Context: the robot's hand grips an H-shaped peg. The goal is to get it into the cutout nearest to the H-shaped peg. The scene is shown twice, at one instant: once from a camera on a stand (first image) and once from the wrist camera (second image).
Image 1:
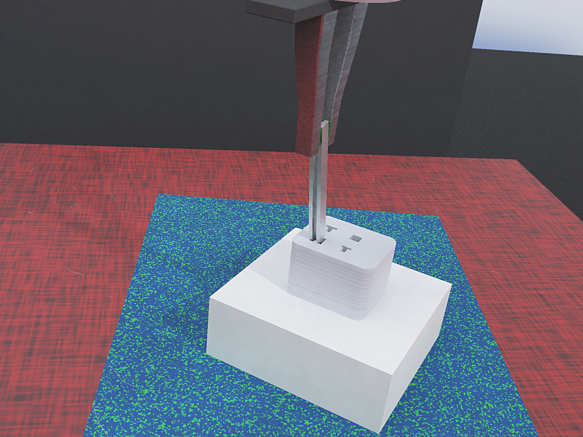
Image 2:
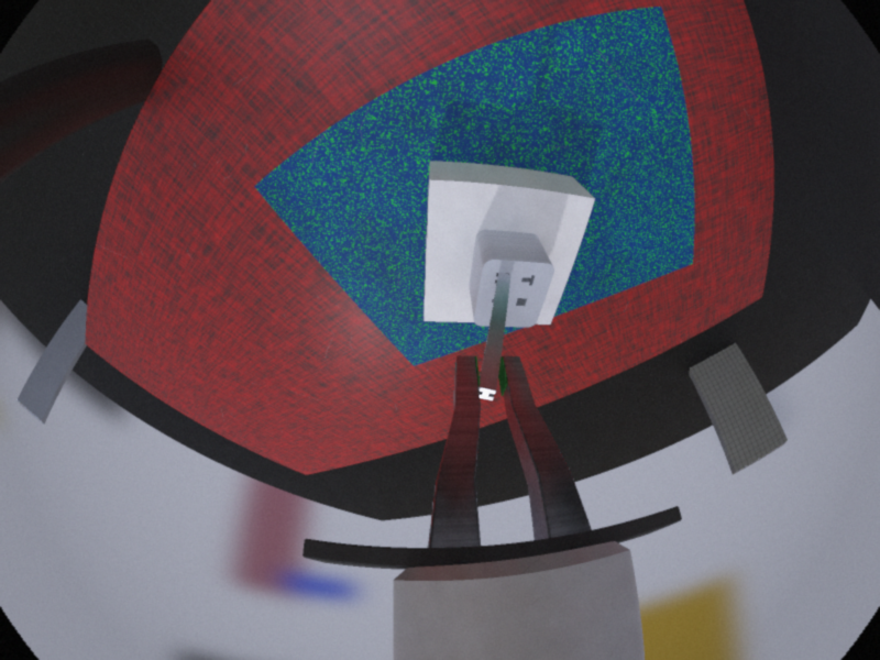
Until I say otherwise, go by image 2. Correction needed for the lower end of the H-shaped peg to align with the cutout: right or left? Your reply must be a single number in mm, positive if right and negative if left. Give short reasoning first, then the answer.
Tip at [503, 278], cutout at [502, 278]
Gap along the axis ≈ 1.1 mm
Pushed straight in, it lands at [503, 277]
Its miss has a component of 1.7 px right
Scale that way ≈ 1.69 px/mm
Offset = 1.7 / 1.69 = 1.0 mm
Answer: -1.0
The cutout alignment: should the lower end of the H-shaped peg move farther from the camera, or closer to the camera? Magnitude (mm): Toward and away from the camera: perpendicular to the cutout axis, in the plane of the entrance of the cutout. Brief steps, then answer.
Image 2: tip at [503, 278], cutout at [502, 278]
Image 1: tip at [317, 237], cutout at [317, 239]
Let g be the gap along the axis, d the offset away from image 2's camera, and s the offset to the right in image 2
s ≈ 1.0 mm
In image 2 it looks 0.1 mm out along the axis: 0.62 g + 0.78 d = 0.1
In image 1 it looks 1.4 mm out along the axis: 0.87 g + 0.5 s = 1.4
Solving: g = 1.0 mm, d = -0.7 mm
Answer: Farther, 0.7 mm
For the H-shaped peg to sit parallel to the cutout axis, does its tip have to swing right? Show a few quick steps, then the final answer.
Tip at [503, 278]
50 mm back along its center line: [494, 339]
If it were straight, that would be at [521, 342]
The difference has a component of 24.9 px left
At about 2.11 px/mm, that's 24.9 / 2.11 = 11.8 mm
Its tail end leans asin(11.8 / 50) = 14° that way, so its tip points right
Answer: No
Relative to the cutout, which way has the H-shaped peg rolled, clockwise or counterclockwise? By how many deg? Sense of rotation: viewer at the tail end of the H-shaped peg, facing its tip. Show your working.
Across its tip, its midline runs from [497, 277] to [509, 279]
Matched to the cutout, that would run from [497, 277] to [509, 279]
So it's rolled about 0°
Answer: 0 degrees
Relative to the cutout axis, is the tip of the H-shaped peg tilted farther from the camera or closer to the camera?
Farther
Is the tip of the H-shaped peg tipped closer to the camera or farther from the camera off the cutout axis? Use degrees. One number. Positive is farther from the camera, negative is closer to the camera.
5
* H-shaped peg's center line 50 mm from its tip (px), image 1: [318, 170]
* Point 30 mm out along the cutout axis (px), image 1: [324, 194]
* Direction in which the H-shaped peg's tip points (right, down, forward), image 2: [0.23, -0.69, 0.68]
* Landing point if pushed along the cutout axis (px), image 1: [316, 238]
